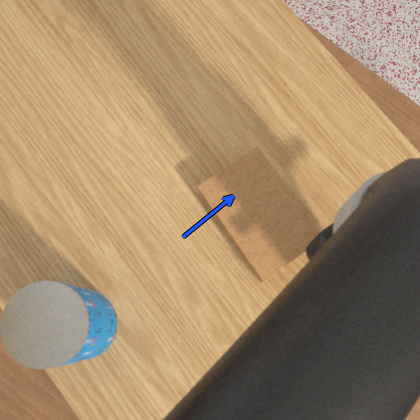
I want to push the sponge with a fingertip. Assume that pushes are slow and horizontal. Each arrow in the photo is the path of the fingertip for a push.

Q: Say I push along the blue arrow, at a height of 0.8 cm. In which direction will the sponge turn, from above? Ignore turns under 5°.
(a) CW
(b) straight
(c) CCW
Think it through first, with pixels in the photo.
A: The push goes from (183, 236) to (232, 196).
In the photo, it goes mostly right.
The center of mass is at (259, 214).
The push's line passes above the center of mass.
Pushing right, above the center of mass, turns it clockwise.
Answer: a
